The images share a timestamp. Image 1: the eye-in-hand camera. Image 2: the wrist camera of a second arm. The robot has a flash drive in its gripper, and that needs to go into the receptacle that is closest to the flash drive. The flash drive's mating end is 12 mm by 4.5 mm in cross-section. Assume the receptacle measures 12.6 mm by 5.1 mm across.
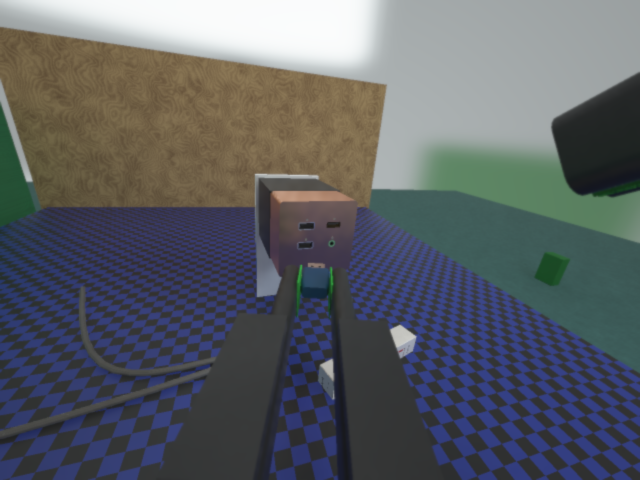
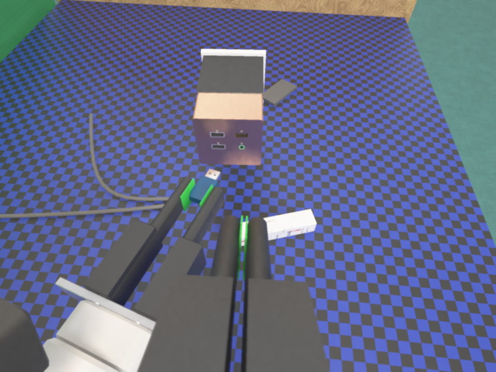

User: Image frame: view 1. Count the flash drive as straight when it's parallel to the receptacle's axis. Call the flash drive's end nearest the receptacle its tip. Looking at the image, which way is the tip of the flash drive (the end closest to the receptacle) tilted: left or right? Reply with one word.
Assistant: right
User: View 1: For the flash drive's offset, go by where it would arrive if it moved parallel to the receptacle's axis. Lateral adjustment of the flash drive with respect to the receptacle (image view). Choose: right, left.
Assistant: Right
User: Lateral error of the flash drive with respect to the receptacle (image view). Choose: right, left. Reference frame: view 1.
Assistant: Left
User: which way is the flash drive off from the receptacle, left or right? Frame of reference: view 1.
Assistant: left
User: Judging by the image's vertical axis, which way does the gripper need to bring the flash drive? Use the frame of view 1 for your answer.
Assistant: Up
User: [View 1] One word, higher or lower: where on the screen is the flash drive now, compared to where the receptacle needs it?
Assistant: lower
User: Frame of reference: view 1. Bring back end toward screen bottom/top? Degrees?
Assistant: Toward screen bottom, 4°
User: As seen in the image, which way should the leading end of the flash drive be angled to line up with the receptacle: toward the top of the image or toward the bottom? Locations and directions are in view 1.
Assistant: top
